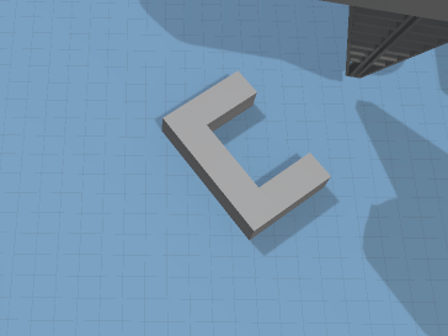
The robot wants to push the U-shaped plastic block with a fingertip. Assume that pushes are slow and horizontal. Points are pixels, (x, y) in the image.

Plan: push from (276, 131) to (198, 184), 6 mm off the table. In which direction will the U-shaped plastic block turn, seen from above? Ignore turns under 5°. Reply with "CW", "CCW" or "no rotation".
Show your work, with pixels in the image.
In the image, it goes mostly left.
The center of mass is at (235, 157).
The push's line passes through the center of mass.
Pushing left, through the center of mass, slides it with almost no turn.
Answer: no rotation
